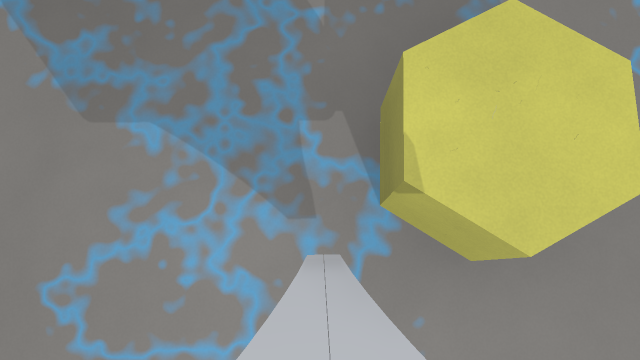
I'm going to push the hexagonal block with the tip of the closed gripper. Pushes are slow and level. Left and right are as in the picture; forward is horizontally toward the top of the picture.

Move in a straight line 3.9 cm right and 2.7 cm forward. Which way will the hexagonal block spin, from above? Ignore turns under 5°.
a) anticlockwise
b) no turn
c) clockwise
b

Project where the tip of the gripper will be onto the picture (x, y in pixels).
(440, 177)

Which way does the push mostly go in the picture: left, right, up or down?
right

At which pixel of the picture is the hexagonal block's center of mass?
(490, 141)
